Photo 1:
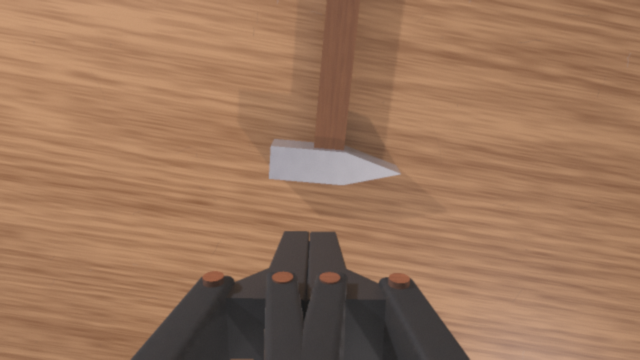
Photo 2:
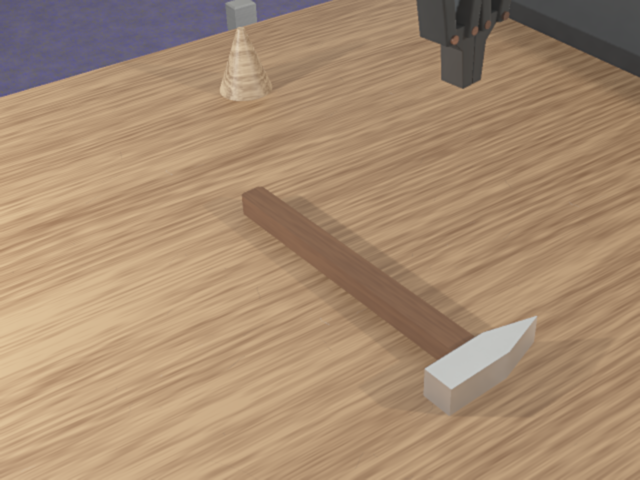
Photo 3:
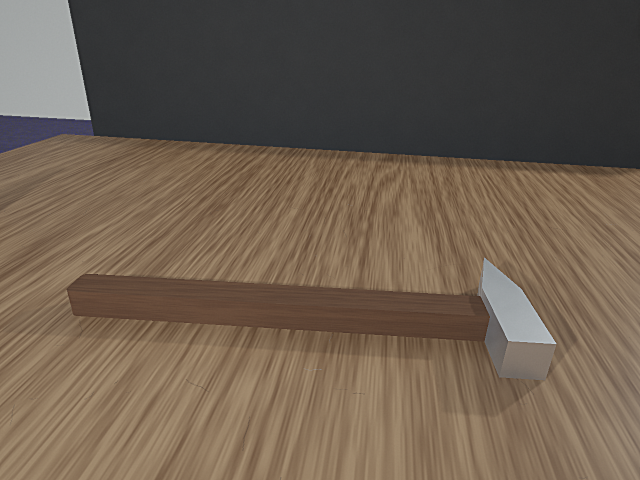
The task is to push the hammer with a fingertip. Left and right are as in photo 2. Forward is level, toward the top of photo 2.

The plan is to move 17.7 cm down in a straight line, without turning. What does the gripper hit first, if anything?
Nothing
